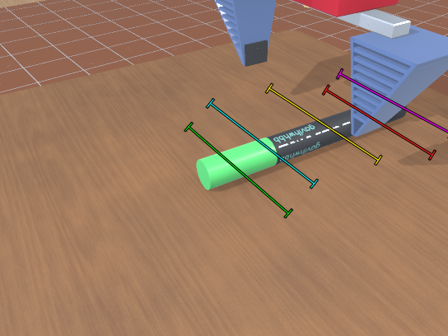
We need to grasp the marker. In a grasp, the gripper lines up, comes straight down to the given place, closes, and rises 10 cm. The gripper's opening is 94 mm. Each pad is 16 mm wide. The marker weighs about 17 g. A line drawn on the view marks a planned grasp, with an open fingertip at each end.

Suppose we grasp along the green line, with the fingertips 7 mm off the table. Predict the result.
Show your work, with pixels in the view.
Open fingertips: (188, 126) and (288, 213)
Way in: clear.
The fingers overlap it by 9 mm from their tips.
Width at the pads: 17 mm
Once gripped, the pads press on it head-on.
Weight: about 17 g
Center of mass: (311, 136), 53 mm horizontally from the middle of where it's gripped
The pads can hold that.
Answer: It's held firmly, and lifts cleanly.
